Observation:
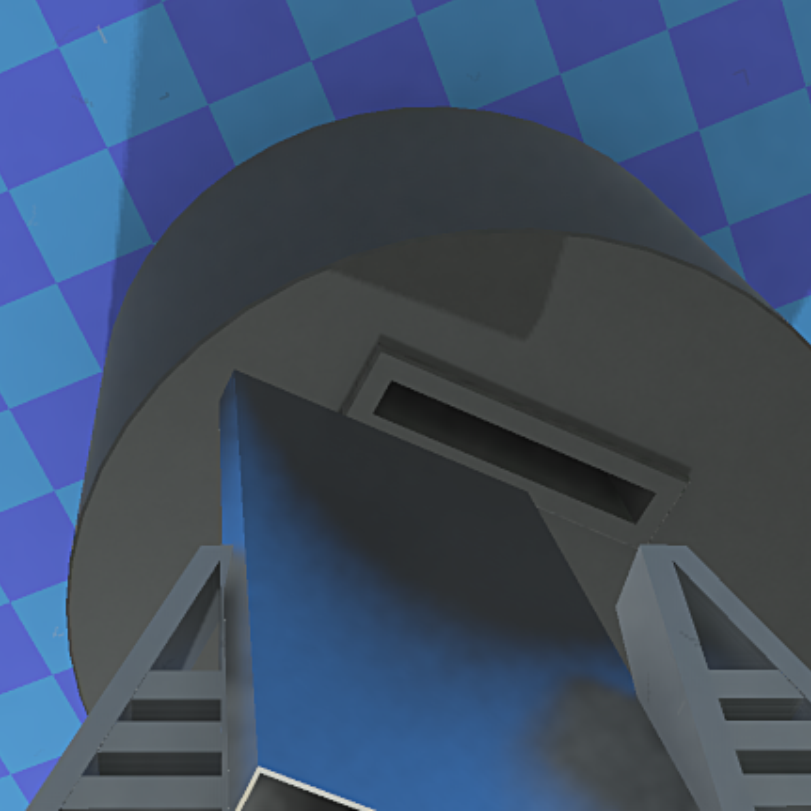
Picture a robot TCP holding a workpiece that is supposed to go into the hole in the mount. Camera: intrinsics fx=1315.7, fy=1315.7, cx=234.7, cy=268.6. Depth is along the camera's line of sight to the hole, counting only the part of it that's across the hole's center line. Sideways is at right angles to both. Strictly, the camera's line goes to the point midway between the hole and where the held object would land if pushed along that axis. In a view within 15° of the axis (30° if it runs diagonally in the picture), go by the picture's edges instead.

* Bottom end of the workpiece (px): [374, 446]
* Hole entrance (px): [516, 454]
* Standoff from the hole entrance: 1.1 cm
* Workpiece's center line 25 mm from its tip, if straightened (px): [408, 582]
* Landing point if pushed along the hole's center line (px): [363, 399]
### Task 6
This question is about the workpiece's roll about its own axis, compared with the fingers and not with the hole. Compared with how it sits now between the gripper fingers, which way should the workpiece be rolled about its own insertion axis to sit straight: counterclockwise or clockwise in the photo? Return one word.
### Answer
counterclockwise
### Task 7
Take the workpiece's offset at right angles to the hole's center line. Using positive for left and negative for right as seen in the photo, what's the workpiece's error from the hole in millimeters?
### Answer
+14 mm
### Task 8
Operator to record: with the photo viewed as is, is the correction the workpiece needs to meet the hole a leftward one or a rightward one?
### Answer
Rightward
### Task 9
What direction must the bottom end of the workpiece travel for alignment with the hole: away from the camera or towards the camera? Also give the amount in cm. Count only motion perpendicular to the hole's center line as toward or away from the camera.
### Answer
Away, 1.3 cm
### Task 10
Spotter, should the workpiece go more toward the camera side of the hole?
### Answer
No
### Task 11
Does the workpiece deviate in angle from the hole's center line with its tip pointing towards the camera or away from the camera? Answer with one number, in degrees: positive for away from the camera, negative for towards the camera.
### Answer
6
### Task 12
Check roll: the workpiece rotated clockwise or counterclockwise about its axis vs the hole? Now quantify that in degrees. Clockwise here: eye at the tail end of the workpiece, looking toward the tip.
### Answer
Counterclockwise, 1 degree
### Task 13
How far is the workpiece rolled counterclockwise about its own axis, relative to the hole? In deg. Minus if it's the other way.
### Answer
1
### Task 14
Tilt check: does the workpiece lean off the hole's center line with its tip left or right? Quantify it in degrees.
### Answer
Left, 2 degrees
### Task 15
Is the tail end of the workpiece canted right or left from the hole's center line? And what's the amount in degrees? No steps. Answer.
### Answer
Right, 2 degrees
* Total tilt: 6 degrees
